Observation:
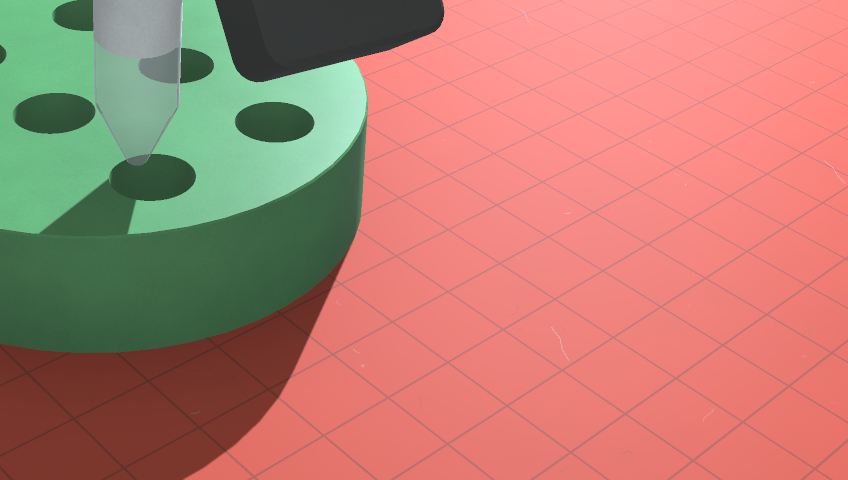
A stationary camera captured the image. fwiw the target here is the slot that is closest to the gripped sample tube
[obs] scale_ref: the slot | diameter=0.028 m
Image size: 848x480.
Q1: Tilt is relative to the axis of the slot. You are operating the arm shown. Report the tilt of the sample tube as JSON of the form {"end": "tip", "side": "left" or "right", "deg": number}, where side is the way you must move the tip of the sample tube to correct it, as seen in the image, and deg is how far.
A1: {"end": "tip", "side": "right", "deg": 3.0}

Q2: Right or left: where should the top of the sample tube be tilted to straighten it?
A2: left

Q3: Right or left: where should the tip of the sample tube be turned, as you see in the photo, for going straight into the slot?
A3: right

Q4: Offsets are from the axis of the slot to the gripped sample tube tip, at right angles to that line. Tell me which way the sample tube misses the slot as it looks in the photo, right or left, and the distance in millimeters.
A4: Left, 5 millimeters

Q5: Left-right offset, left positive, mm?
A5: 5 mm

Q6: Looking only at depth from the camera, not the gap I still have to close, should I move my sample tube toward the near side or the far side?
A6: Toward the near side.

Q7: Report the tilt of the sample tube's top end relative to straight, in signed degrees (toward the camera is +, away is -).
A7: +5.5°

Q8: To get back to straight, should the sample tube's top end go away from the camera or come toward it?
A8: Away

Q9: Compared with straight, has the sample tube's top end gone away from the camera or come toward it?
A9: Toward
